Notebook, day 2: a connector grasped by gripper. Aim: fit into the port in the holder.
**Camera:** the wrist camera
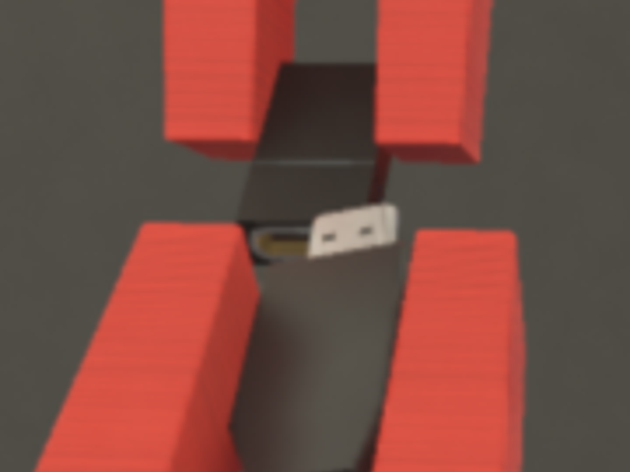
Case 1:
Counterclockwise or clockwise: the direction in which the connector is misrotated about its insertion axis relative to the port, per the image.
counterclockwise
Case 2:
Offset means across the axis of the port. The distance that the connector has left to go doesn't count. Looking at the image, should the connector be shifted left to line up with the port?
Yes
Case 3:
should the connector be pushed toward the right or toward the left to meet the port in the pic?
toward the left
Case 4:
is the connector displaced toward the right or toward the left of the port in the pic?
toward the right
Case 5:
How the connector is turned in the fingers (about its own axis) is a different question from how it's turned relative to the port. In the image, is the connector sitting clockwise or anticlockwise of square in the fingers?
anticlockwise
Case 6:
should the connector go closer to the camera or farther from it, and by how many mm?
farther from the camera, 5.5 mm
